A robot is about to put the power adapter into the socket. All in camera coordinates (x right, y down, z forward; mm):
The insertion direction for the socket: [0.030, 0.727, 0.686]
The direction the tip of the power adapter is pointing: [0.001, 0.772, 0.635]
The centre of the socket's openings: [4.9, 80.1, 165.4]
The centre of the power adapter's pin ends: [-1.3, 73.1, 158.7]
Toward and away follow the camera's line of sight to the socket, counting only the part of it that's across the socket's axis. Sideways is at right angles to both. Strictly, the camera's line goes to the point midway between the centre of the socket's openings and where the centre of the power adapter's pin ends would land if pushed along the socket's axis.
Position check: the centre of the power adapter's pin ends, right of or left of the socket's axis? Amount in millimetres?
Left, 5.9 mm
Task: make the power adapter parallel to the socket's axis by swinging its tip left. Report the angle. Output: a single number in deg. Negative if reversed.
-2
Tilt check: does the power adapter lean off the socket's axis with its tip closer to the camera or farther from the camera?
Closer
